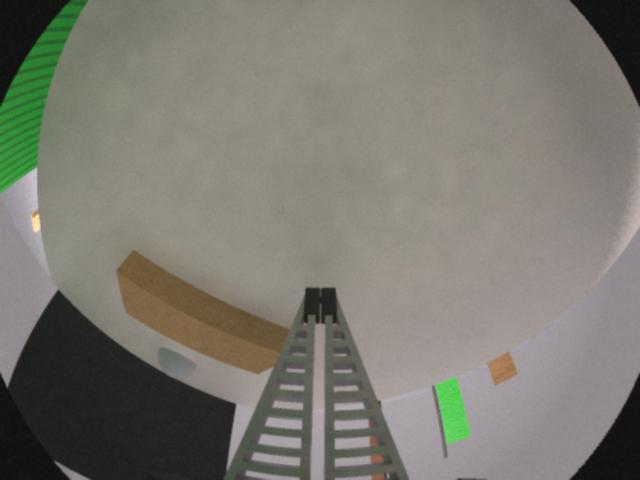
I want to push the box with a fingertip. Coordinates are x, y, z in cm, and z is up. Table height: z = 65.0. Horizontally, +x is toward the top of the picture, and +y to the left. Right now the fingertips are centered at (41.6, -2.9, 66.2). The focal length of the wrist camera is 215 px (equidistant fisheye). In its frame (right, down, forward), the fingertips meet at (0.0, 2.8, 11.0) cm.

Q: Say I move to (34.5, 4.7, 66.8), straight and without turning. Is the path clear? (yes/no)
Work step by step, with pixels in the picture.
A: Path of the gripper's tip: (320, 292) to (226, 348)
Height above the table: 1.2 cm to 1.8 cm
After 5.7 cm, a finger hits the box at (245, 340).
Answer: no

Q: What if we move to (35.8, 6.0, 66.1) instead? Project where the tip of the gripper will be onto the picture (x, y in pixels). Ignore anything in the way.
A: (209, 331)

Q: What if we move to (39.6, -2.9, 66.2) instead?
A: (320, 313)

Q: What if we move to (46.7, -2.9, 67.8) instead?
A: (320, 225)
